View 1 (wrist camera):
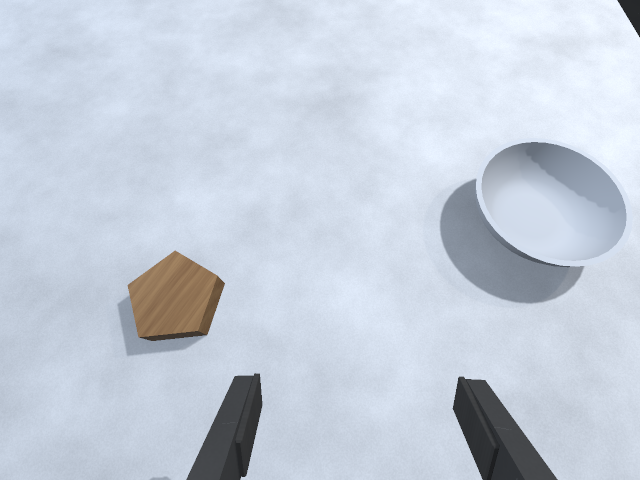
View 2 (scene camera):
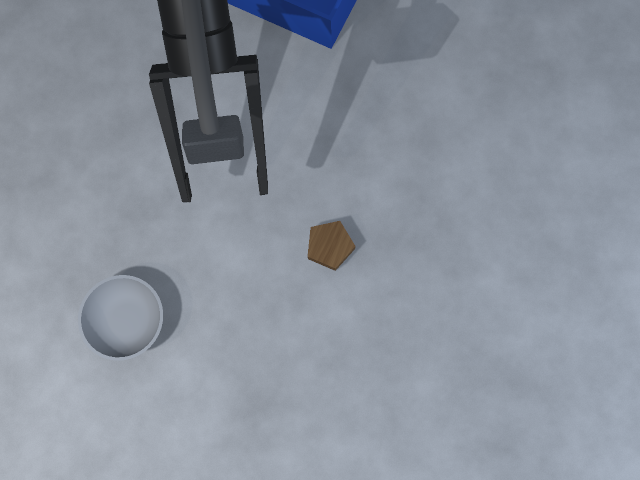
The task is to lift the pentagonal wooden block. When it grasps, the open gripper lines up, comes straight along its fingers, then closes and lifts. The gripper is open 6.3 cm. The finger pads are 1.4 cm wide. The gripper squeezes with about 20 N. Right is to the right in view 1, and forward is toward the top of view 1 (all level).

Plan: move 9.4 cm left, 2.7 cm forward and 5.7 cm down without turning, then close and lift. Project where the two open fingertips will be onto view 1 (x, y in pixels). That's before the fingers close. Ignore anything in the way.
[105, 333] and [225, 334]

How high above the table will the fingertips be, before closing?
0.6 cm

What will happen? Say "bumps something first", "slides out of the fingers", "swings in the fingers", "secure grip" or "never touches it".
secure grip

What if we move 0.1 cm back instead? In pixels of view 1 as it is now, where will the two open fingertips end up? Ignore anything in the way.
[261, 393] and [455, 396]

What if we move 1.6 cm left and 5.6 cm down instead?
[248, 389] and [379, 391]

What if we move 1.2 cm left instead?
[225, 388] and [418, 392]

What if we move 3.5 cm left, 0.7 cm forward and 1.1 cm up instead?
[144, 364] and [349, 367]
